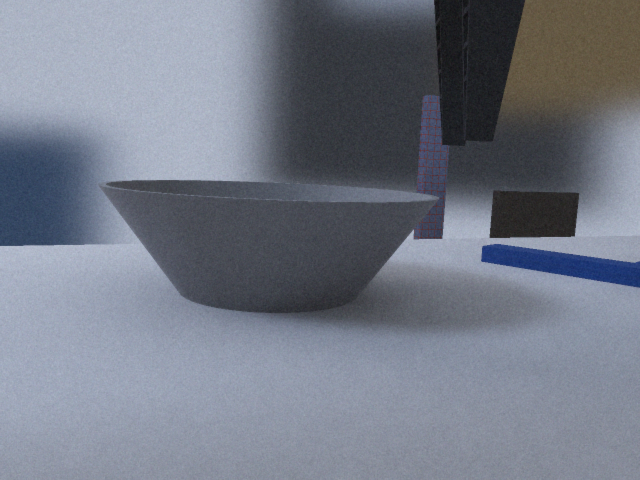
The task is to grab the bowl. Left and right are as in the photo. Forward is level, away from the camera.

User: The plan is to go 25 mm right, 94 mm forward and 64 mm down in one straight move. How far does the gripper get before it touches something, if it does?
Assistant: All the way
